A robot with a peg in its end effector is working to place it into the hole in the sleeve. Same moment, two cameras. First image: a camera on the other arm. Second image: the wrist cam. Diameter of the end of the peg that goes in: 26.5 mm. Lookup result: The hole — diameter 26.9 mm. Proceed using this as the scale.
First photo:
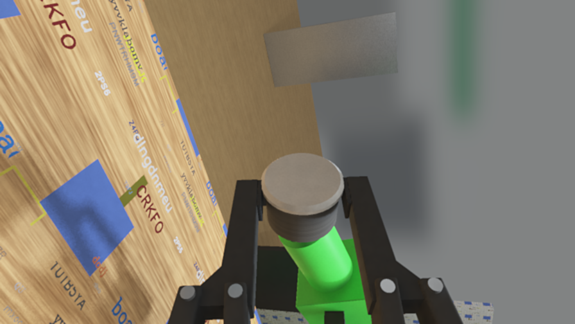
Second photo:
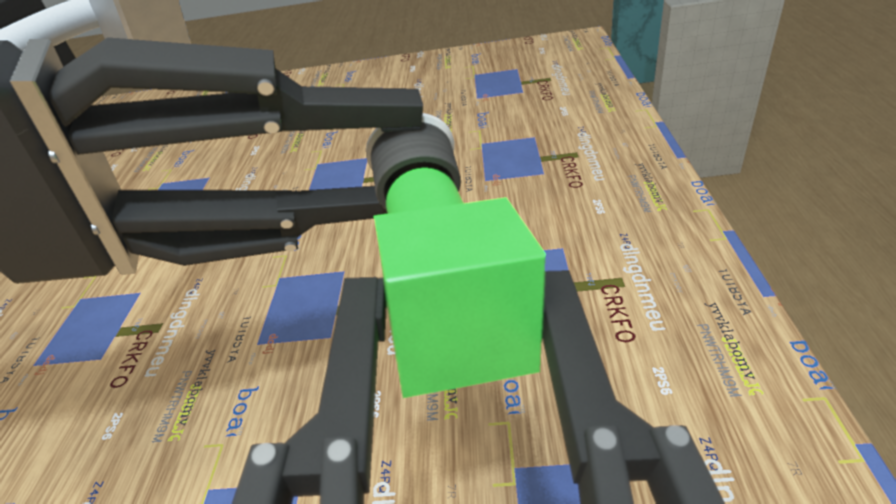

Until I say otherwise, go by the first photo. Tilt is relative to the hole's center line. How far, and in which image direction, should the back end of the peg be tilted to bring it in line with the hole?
21° to the left
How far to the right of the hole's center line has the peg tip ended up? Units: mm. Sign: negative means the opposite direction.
0.0
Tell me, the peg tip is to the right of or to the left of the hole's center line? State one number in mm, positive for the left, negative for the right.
0.0
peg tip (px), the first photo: (301,222)
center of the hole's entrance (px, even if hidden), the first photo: (301,214)
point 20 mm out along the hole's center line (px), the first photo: (301,239)
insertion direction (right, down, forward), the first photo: [-0.02, -0.75, -0.66]
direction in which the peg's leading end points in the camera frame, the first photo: [-0.38, -0.71, -0.60]
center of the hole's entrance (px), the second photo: (419,188)
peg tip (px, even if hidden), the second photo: (421,200)
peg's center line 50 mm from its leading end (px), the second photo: (448,272)
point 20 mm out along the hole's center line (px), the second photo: (428,228)
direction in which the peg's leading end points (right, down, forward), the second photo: [-0.20, -0.50, 0.84]
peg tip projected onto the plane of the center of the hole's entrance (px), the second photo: (419,188)
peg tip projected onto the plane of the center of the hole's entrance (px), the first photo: (301,214)
